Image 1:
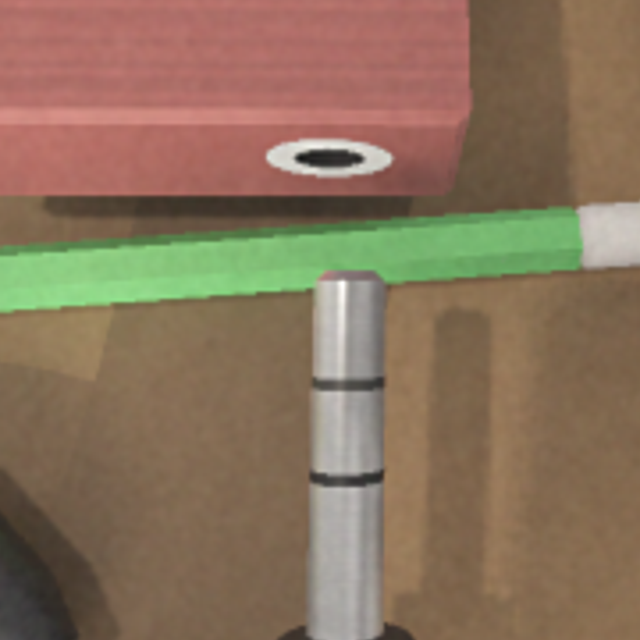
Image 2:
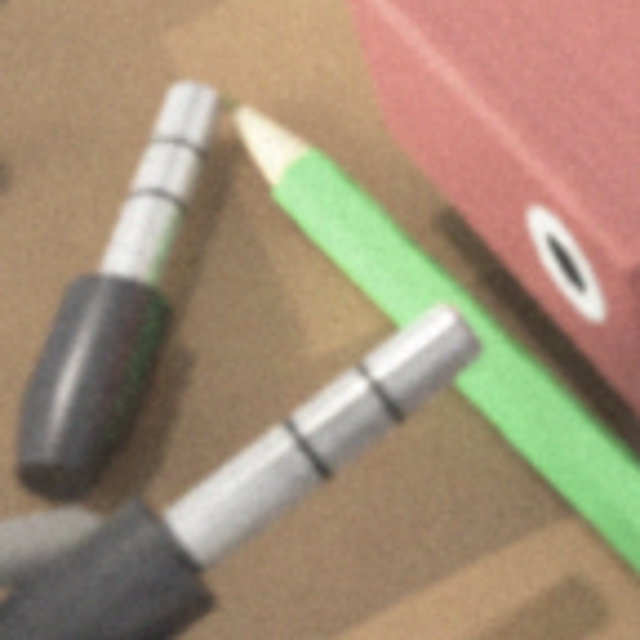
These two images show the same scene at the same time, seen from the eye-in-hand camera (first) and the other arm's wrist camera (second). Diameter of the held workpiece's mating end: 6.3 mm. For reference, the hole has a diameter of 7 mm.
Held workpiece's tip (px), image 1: (350, 270)
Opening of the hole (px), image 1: (329, 158)
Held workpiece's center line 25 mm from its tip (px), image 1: (346, 576)
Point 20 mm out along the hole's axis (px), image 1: (322, 374)
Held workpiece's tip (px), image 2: (469, 325)
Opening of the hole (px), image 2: (566, 263)
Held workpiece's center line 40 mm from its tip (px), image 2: (73, 631)
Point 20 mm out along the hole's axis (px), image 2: (378, 383)
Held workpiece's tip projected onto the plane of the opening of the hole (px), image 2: (575, 257)
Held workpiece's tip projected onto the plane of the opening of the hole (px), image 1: (352, 148)

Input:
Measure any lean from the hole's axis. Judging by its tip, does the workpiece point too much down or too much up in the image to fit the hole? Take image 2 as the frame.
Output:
up

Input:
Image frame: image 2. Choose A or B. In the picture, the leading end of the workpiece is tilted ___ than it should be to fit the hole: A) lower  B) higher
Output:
B

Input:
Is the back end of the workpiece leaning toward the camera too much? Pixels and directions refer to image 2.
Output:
No

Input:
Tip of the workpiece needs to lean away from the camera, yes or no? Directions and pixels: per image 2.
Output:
Yes

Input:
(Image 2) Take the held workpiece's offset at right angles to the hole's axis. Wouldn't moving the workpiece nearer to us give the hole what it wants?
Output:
No

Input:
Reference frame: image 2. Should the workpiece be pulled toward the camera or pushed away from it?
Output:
pushed
